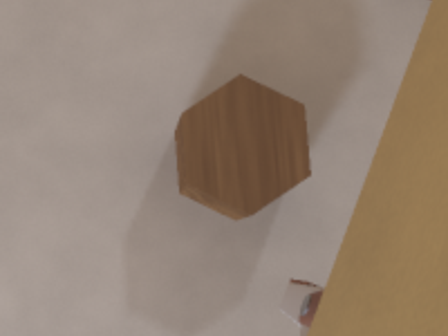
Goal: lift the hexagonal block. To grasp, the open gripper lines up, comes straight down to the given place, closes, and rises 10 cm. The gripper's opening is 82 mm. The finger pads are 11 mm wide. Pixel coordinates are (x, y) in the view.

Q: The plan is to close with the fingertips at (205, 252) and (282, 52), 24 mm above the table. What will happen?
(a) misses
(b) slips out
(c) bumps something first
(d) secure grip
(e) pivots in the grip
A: d
